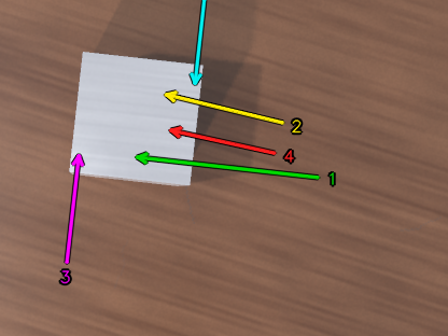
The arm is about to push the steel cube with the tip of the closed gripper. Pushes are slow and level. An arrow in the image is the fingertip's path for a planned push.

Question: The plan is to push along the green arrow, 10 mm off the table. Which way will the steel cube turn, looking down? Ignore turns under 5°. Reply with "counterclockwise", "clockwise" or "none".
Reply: clockwise
